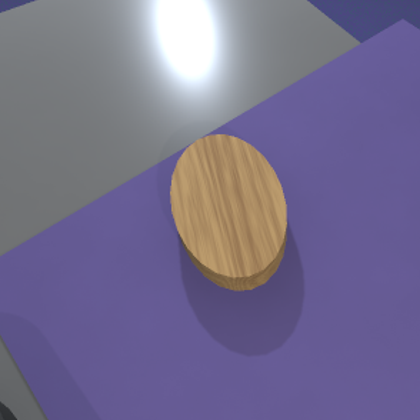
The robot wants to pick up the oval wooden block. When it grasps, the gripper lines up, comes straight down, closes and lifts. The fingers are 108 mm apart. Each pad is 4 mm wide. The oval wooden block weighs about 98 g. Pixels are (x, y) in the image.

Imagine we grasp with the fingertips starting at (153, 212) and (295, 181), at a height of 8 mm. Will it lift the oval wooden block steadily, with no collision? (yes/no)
yes
